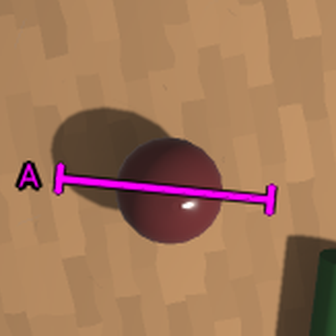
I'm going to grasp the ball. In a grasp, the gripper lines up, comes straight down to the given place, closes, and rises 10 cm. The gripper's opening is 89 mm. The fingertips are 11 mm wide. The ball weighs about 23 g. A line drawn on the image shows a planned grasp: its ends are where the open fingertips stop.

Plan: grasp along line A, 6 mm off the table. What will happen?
It's held firmly, and lifts cleanly.
